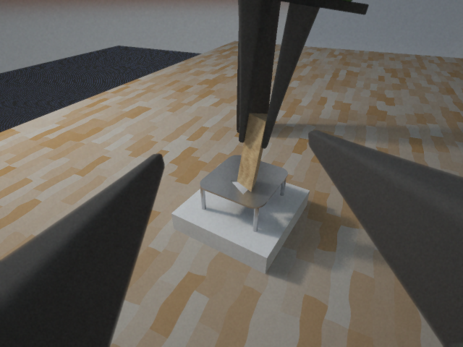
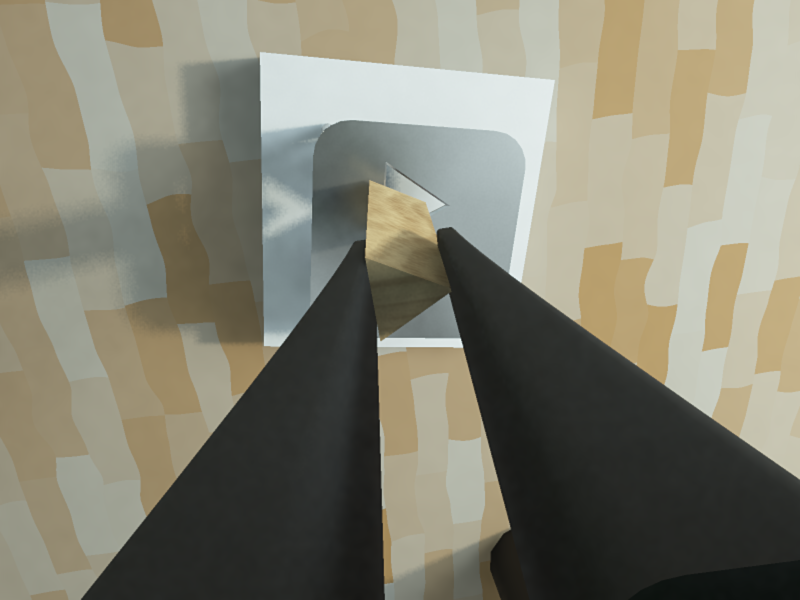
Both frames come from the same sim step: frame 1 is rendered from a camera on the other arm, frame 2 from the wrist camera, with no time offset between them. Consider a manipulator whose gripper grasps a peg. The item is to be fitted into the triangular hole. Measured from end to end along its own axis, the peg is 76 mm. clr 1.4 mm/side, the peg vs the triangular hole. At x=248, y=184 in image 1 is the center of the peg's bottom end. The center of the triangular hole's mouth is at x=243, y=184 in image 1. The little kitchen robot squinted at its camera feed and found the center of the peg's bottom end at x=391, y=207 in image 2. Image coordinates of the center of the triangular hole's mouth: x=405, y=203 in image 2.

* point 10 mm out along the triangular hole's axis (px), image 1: x=243, y=177
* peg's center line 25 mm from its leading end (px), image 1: x=252, y=164
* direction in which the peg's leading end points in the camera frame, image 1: [-0.13, 0.82, 0.55]
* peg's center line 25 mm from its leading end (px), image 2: x=393, y=228
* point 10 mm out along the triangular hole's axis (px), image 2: x=410, y=208
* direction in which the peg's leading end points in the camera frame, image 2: [-0.04, -0.43, 0.90]
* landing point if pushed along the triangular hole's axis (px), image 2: x=391, y=206
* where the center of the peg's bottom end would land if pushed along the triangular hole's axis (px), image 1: x=248, y=185
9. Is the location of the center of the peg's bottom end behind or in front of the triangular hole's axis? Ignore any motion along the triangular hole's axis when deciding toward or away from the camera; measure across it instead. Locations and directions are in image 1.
in front
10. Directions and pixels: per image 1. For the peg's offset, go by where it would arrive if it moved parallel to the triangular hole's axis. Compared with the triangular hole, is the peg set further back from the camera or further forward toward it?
Further forward
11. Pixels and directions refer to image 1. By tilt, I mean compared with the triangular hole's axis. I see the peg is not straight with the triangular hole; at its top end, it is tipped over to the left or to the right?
It is tipped to the right.
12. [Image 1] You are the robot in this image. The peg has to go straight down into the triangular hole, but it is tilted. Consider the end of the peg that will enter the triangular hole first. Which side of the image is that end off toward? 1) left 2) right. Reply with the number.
1
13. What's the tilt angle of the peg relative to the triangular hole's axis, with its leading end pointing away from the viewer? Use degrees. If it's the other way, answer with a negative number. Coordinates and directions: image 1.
-1
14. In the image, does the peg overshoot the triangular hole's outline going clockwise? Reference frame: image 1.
No.
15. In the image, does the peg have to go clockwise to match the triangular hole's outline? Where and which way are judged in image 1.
Yes.
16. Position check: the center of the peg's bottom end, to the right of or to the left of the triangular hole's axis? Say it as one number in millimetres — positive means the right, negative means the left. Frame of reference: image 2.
-5
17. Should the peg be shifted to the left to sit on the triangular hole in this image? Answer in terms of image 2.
No
